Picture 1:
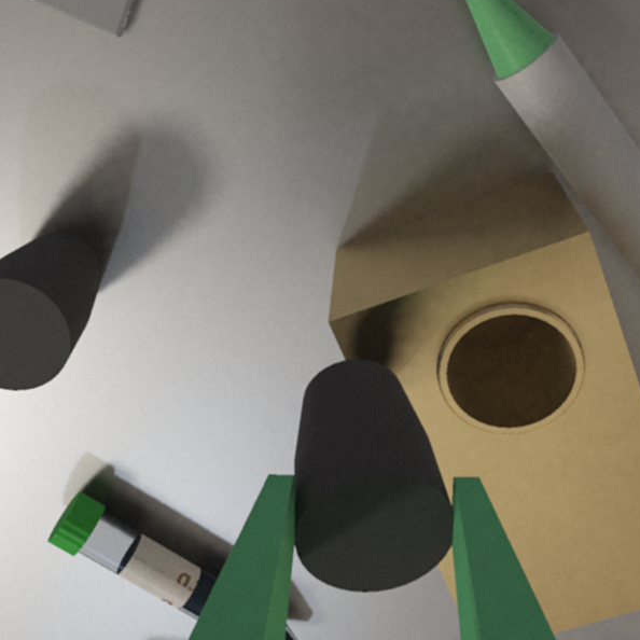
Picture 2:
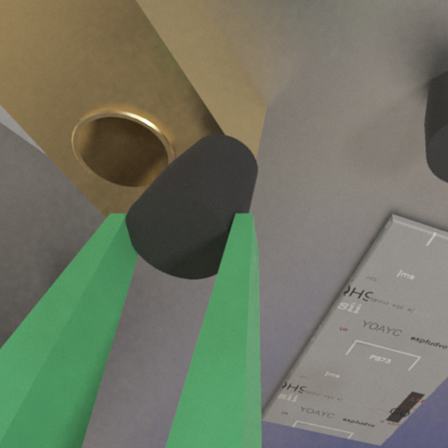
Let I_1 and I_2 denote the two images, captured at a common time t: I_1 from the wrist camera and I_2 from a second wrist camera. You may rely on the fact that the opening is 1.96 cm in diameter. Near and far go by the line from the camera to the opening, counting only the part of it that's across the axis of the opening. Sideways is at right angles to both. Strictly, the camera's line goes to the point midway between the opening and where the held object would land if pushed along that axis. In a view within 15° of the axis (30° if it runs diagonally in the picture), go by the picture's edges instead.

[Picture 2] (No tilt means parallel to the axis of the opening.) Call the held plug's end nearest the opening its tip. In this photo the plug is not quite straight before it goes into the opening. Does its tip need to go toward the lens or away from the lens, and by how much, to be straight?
Toward the lens, 3°
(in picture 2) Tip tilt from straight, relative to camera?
3° away from the camera.
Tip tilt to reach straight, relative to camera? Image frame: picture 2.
3° toward the camera.
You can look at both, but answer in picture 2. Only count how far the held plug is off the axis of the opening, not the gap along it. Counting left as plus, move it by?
20 mm
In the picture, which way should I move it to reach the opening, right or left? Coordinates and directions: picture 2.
left
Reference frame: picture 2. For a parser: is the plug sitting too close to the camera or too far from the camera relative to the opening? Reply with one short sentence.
It is too close to the camera.
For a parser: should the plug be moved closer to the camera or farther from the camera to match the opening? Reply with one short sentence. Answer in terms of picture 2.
It should be moved farther from the camera.
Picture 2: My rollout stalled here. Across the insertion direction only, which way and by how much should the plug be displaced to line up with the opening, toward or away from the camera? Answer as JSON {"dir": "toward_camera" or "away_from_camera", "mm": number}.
{"dir": "away_from_camera", "mm": 12}
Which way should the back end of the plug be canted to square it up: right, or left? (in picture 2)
It should be canted right.
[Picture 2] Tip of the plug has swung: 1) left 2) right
2
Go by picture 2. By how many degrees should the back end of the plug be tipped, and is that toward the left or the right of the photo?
10°, toward the right.
